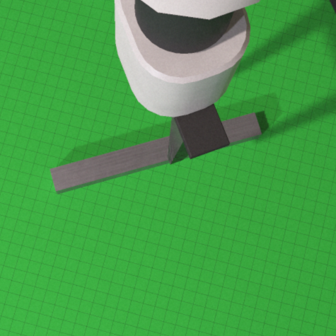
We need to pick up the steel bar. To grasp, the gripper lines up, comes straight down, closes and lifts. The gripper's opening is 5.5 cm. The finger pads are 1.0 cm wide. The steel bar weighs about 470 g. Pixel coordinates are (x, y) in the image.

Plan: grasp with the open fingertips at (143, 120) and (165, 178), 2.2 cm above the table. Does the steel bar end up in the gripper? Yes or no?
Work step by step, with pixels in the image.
Way in: clear.
Between the pads: nothing. They close 0.6 cm short of it.
Answer: No
